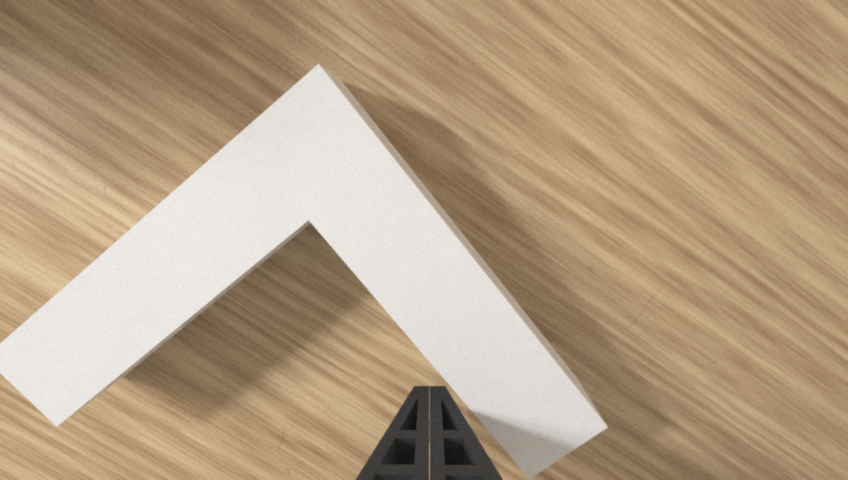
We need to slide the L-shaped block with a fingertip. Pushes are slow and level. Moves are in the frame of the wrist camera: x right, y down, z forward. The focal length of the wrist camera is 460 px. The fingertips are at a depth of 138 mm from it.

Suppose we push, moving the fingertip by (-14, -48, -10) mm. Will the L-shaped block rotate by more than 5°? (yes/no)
yes
